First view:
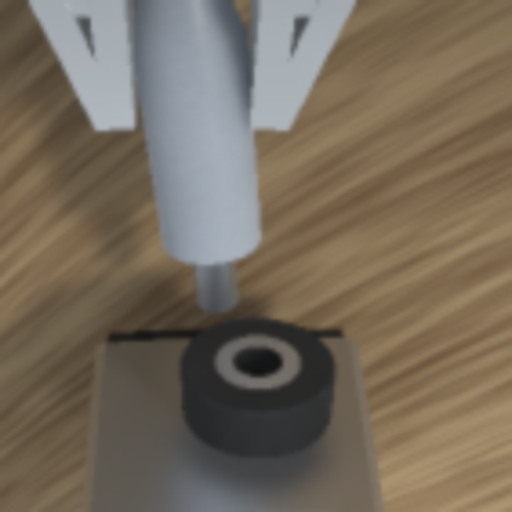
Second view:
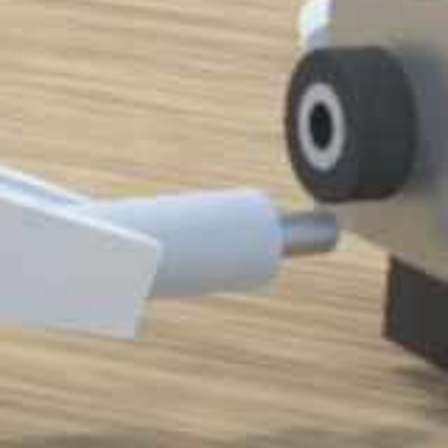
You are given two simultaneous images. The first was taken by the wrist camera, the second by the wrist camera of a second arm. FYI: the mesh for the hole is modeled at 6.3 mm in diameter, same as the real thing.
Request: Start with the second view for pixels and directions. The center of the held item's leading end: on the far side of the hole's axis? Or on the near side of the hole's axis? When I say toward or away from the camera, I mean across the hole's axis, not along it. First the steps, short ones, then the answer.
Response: The second view: tip at (331,230), hole at (321,126)
The first view: tip at (218,304), hole at (258,361)
Let g be the gap along the axis, d the offset away from the second view's camera, and s the offset downward in the second view
s ≈ 12.7 mm
In the second view it looks -0.4 mm out along the axis: 0.86 g + 0.51 d - 0.01 s = -0.4
In the first view it looks -5.2 mm across the axis (right is positive): 0.94 d - 0.34 s = -5.2
Solving: g = 0.2 mm, d = -0.9 mm
=> near side

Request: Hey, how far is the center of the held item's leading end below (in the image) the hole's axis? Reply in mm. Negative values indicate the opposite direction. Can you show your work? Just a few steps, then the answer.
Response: Tip at (331,230), hole at (321,126)
Gap along the axis ≈ 0.3 mm
Pushed straight in, it lands at (333,230)
Its miss has a component of 104.7 px toward the bottom of the picture
Scale that way ≈ 8.22 px/mm
Offset = 104.7 / 8.22 = 12.7 mm
=> 12.7

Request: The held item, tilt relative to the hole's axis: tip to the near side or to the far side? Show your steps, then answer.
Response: If it were straight, the held item would be seen about 59° from end-on
It's seen about 56° from end-on
Its rear end leans 59 - 56 = 3° to the near side, so its tip points to the far side
=> far side
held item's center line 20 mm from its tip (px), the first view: (204,178)
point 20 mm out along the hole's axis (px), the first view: (259,230)
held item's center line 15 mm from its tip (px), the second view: (226,241)
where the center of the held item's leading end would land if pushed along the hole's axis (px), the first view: (218,306)

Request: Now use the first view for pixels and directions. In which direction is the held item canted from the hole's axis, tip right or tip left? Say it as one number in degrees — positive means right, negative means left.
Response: 3

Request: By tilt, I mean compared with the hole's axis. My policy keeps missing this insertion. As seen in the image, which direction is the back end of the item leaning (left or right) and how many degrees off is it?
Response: Left, 3 degrees

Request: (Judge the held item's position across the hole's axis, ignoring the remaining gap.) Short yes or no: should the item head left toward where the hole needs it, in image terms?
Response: No

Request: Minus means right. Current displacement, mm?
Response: 4.9 mm
